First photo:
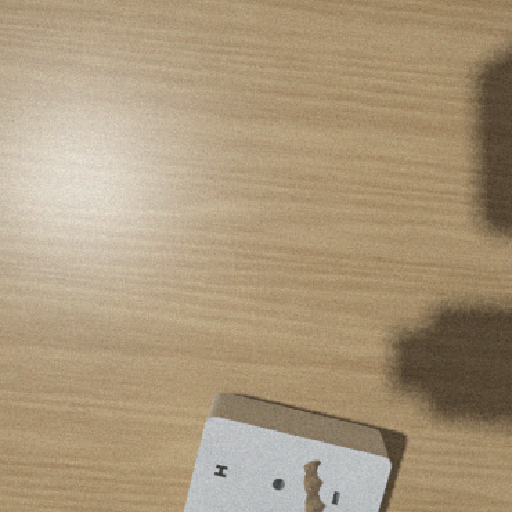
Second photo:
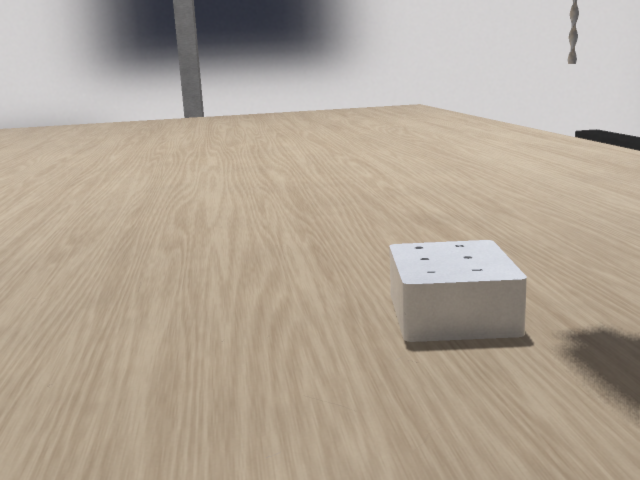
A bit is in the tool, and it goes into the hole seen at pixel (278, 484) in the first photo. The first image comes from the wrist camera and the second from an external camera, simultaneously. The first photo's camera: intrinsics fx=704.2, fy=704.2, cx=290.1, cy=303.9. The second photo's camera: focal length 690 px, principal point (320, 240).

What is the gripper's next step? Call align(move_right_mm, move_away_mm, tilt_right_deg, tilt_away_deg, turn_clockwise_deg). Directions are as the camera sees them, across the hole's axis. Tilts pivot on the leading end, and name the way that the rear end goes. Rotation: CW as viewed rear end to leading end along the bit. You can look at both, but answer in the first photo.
align(-7.0, 36.6, 0, 0, 0)
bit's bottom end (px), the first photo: (312, 464)
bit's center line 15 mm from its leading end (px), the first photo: (315, 507)
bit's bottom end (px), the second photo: (572, 63)
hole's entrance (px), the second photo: (467, 257)
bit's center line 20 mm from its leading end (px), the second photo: (574, 5)
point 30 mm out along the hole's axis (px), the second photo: (468, 179)
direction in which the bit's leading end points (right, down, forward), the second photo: [0.05, 0.96, 0.26]
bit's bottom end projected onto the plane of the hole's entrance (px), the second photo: (563, 251)
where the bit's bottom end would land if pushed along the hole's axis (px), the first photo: (304, 355)
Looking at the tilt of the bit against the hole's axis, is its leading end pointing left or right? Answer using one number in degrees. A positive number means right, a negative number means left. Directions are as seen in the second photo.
0
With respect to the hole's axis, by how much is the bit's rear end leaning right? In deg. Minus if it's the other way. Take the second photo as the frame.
0
